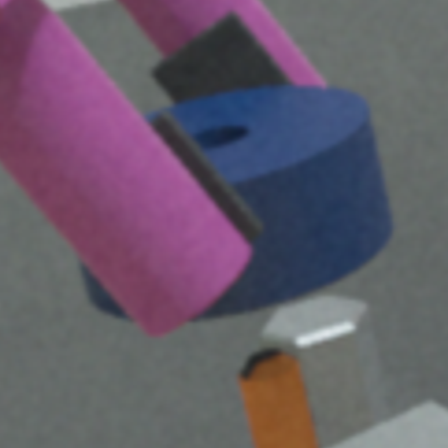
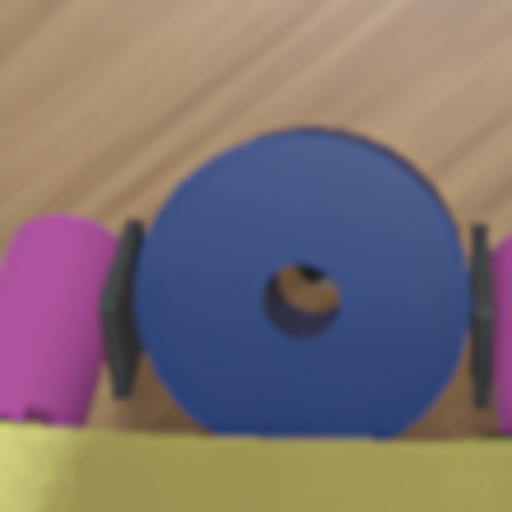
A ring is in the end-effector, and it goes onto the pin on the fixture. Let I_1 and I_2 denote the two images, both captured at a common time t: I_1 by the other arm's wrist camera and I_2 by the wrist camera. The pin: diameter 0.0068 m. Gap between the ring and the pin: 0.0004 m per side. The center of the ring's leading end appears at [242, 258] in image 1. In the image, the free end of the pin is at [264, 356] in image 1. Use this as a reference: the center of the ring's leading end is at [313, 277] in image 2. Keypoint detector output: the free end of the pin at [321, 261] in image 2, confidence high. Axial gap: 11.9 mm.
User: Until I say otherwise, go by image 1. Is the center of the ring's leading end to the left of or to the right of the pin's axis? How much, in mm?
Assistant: 0.0 mm
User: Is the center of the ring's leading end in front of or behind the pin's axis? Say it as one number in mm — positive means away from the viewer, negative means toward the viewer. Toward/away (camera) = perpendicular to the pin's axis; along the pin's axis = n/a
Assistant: 0.0
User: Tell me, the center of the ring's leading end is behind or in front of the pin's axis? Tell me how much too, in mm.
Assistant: 0.0 mm
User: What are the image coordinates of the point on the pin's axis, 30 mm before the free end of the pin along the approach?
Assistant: [205, 103]
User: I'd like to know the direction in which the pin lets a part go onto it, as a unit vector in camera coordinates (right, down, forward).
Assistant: [0.16, 0.94, 0.31]
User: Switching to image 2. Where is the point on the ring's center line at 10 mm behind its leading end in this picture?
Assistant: [304, 294]
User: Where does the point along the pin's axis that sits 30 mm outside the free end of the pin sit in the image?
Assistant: [298, 309]
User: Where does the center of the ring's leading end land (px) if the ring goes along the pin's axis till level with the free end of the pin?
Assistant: [321, 261]
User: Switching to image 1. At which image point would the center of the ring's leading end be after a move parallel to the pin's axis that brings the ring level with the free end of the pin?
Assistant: [265, 356]
